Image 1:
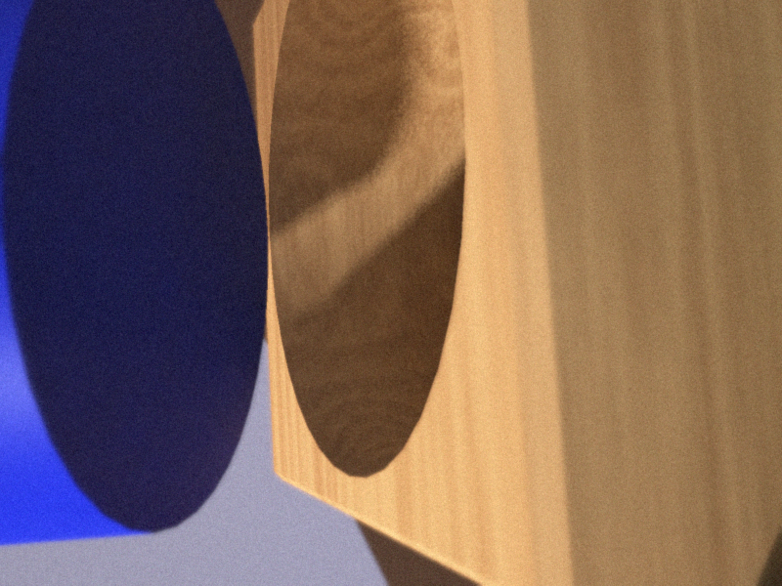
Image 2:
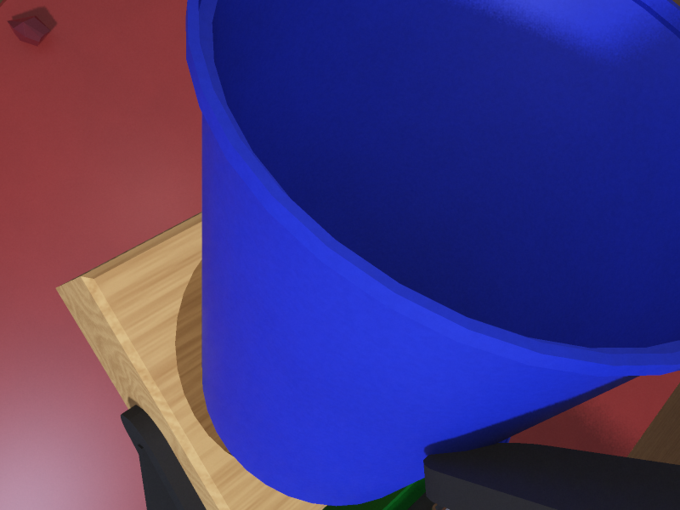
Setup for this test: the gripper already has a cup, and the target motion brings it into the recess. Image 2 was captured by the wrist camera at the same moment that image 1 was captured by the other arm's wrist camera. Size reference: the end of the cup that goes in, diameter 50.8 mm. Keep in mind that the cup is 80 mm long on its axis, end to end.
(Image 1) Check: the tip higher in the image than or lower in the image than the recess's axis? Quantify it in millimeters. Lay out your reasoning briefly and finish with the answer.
Tip at (184, 234), recess at (333, 187)
Gap along the axis ≈ 15.7 mm
Pushed straight in, it lands at (351, 235)
Its miss has a component of 47.3 px down in the image
Scale that way ≈ 10.05 px/mm
Offset = 47.3 / 10.05 = 4.7 mm
So: lower, 4.7 mm
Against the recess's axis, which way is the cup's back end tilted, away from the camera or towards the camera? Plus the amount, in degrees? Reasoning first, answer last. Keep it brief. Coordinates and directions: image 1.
If it were straight, the cup would be seen about 83° from end-on
It's seen about 113° from end-on
Its back end leans 113 - 83 = 30° away from the camera, so its tip points towards the camera
So: away, 30°
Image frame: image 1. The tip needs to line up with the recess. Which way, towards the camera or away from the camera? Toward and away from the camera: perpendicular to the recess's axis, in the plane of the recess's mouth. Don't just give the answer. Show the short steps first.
Image 1: tip at (184, 234), recess at (333, 187)
Image 2: tip at (329, 374), recess at (304, 338)
Let g be the gap along the axis, d the offset away from image 1's camera, and s the offset downward in image 1
s ≈ 4.7 mm
In image 1 it looks 13.1 mm out along the axis: 0.95 g + 0.3 d - 0.01 s = 13.1
In image 2 it looks 7.3 mm across the axis (down is positive): -0.94 d + 0.33 s = 7.3
Solving: g = 15.8 mm, d = -6.1 mm
So: away
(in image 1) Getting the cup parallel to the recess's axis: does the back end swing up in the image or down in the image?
up
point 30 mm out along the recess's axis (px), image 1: (9, 177)
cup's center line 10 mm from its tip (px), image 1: (79, 236)
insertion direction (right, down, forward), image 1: [0.93, -0.02, 0.37]
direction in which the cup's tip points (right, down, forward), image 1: [0.99, -0.01, -0.13]
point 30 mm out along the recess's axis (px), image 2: (379, 338)
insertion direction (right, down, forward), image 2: [-0.51, 0.11, 0.85]
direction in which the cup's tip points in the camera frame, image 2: [-0.27, 0.55, 0.79]
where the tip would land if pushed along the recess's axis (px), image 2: (294, 371)
